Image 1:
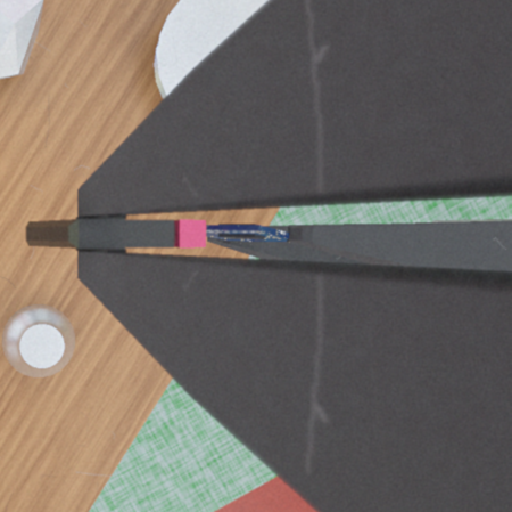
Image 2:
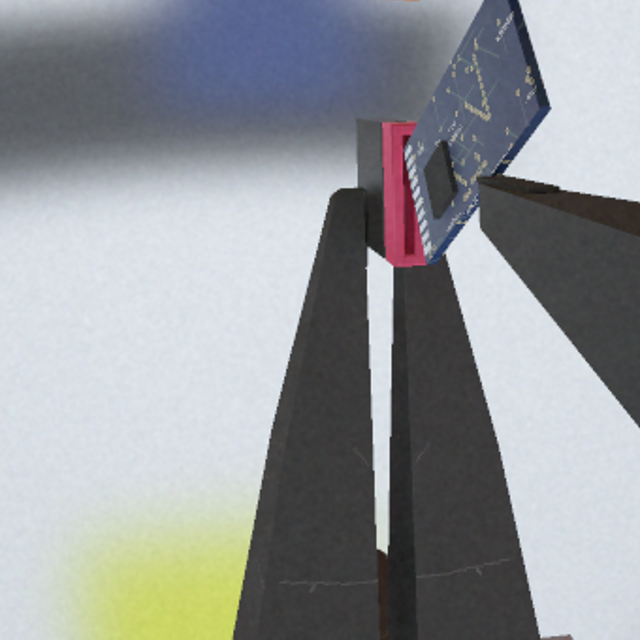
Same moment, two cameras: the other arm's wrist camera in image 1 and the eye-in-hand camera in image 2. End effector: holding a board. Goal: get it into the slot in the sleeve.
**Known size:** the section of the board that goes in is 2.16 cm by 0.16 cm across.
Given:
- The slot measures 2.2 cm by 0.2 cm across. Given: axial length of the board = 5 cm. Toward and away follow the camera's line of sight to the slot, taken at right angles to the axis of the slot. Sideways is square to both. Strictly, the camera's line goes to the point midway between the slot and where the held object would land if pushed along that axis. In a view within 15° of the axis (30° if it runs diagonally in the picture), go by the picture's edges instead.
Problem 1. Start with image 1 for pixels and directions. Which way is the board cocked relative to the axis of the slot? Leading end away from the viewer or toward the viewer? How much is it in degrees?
33° toward

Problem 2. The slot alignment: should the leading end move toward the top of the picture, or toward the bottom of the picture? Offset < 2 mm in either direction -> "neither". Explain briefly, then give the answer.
Leading end at (212, 227), slot at (170, 233)
Gap along the axis ≈ 12.0 mm
Pushed straight in, it lands at (171, 227)
Its miss has a component of 6.3 px toward the top of the picture
Scale that way ≈ 4.13 px/mm
Offset = 6.3 / 4.13 = 1.5 mm
Final answer: neither

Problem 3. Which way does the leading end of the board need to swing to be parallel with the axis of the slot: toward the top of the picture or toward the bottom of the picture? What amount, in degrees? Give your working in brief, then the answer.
Leading end at (212, 227)
30 mm back along its center line: (246, 235)
If it were straight, that would be at (307, 227)
The difference has a component of 7.3 px toward the bottom of the picture
At about 3.64 px/mm, that's 7.3 / 3.64 = 2.0 mm
Its rear end leans asin(2.0 / 30) = 4° that way, so its leading end points toward the top of the picture
Final answer: 4° down

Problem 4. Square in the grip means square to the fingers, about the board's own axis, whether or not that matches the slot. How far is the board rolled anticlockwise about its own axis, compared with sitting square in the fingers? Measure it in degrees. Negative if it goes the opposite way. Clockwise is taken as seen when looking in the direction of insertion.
-1

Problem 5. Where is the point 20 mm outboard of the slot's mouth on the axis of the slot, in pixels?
(237, 233)

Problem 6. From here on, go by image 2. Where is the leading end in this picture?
(418, 205)

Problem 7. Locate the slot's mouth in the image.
(409, 194)

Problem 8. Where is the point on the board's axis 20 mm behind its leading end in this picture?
(454, 148)

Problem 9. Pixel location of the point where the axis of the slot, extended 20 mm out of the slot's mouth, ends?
(441, 208)

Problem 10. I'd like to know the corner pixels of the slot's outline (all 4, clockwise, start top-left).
(402, 135), (413, 134), (416, 254), (405, 255)

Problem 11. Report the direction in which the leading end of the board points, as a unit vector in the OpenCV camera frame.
[-0.17, 0.55, 0.82]

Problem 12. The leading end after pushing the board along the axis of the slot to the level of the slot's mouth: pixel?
(401, 197)
